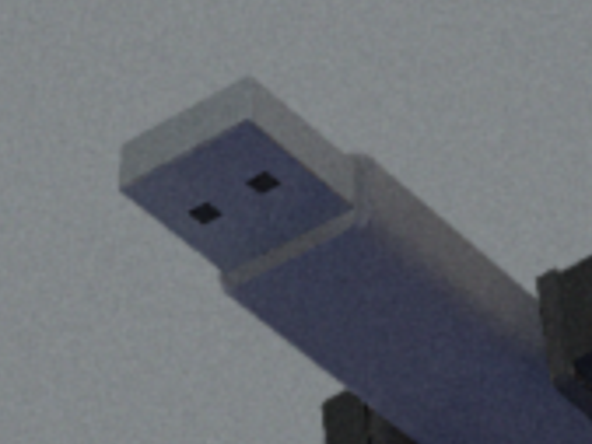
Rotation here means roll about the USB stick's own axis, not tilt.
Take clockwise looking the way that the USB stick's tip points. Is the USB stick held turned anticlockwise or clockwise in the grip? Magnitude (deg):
5° anticlockwise
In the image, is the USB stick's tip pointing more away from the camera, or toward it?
toward
